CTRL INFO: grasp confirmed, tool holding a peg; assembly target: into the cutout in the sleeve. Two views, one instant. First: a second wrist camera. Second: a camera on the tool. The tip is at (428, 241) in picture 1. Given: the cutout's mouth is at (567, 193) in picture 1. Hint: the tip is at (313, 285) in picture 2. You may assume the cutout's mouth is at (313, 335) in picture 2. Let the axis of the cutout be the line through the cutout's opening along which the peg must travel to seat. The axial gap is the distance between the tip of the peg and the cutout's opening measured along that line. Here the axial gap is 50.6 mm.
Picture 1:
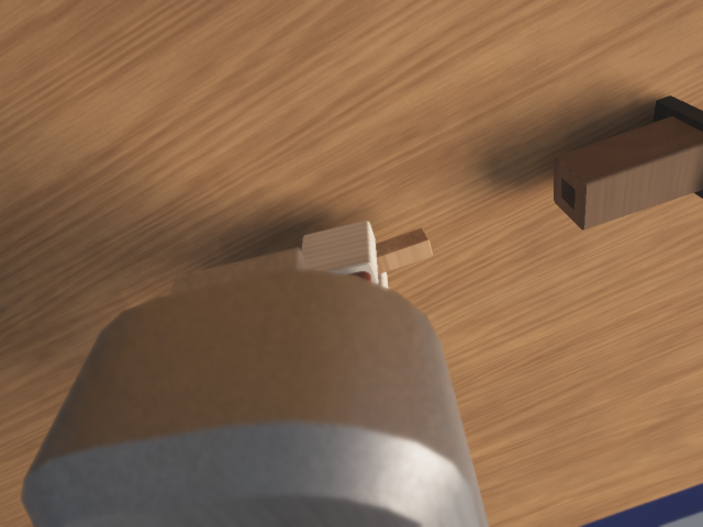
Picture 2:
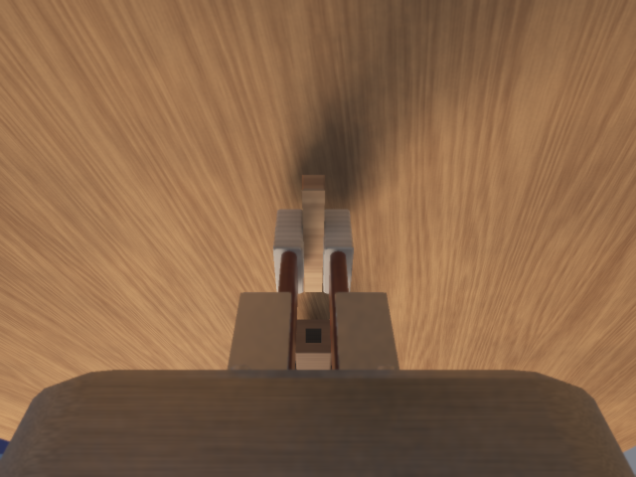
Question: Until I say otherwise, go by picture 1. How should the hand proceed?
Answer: It's lined up and straight, so guide it straight in.
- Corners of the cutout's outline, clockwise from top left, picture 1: (561, 177), (575, 189), (574, 210), (561, 197)
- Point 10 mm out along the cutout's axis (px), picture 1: (539, 203)
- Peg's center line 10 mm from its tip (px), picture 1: (401, 250)
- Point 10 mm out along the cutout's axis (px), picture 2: (313, 327)
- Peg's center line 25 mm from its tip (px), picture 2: (313, 252)
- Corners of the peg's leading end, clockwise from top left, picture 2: (306, 279), (320, 279), (320, 291), (305, 291)
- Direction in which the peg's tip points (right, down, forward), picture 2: [0.00, 0.62, 0.78]
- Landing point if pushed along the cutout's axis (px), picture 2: (313, 335)
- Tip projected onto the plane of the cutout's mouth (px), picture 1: (567, 193)
